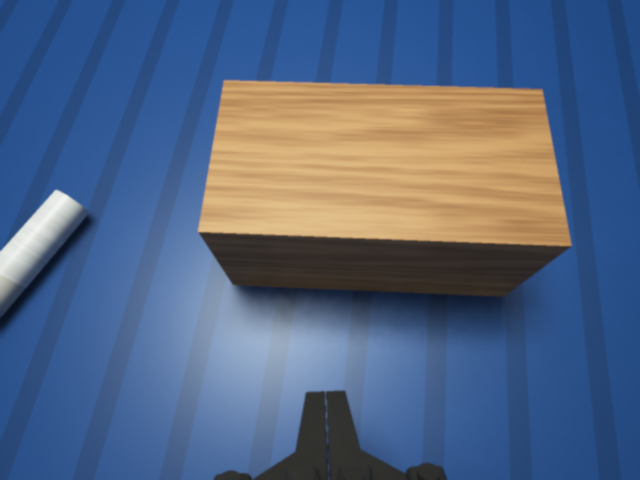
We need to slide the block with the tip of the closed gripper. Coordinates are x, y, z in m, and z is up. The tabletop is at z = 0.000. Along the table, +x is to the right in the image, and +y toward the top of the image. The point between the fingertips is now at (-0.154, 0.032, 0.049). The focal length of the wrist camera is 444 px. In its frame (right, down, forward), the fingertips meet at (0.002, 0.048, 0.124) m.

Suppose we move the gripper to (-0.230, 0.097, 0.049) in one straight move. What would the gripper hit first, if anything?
Nothing
